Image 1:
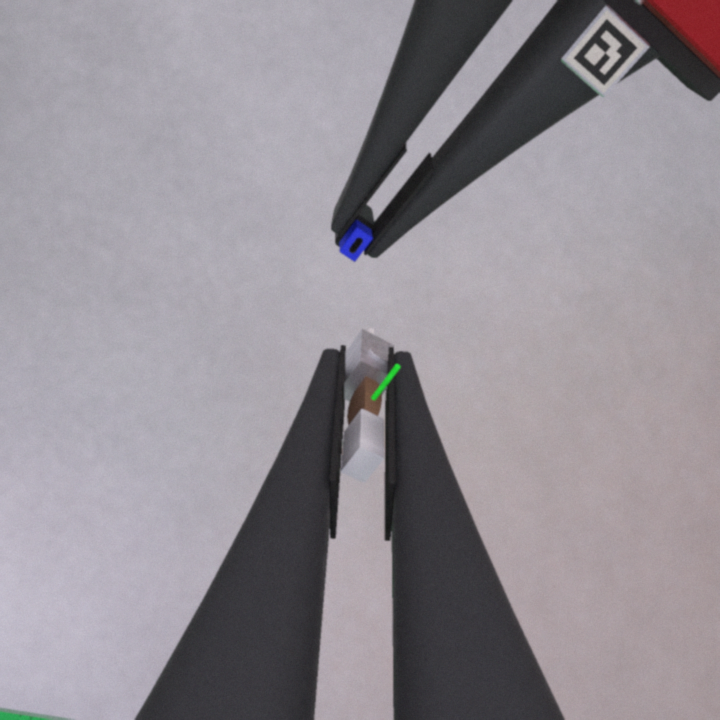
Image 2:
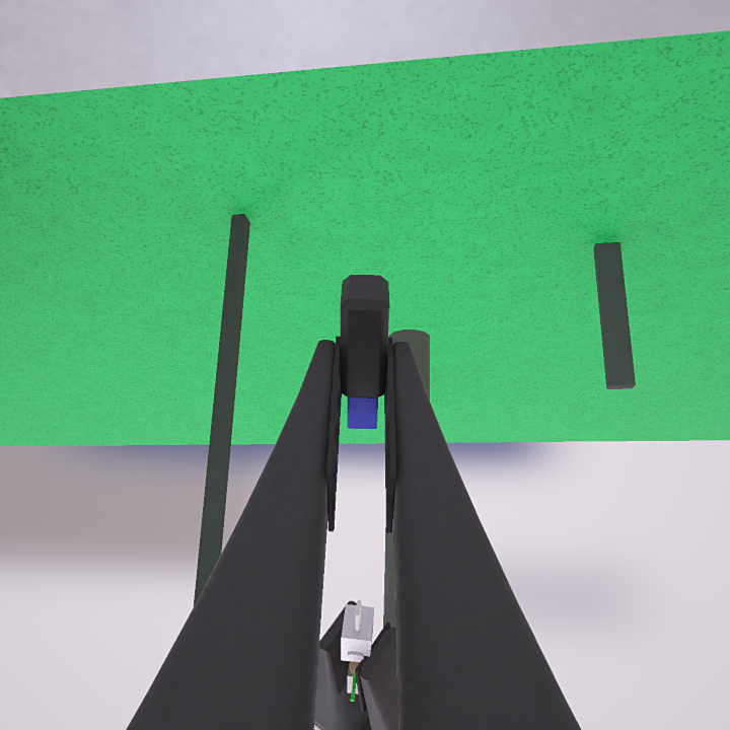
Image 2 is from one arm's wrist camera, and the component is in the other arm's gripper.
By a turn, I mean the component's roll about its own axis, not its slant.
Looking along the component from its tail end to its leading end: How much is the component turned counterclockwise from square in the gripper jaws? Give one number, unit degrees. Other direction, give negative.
-29
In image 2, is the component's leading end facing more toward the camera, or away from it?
Toward
